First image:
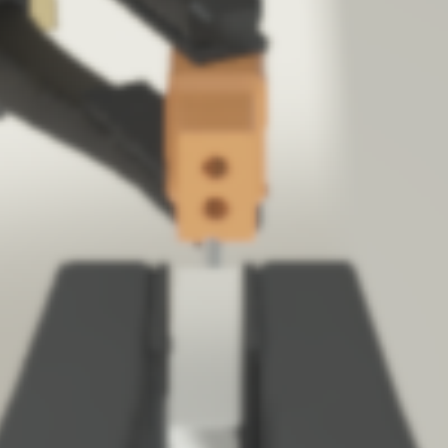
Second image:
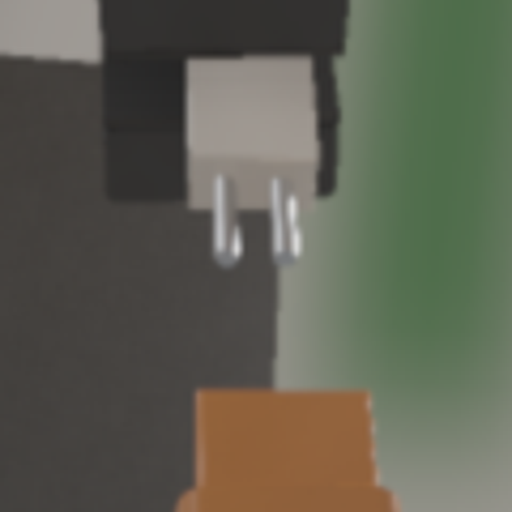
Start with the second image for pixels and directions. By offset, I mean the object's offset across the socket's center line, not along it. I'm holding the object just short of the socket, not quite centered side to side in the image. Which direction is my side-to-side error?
Leftward.

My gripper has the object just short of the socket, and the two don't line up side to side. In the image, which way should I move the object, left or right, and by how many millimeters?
Right, 1.4 mm
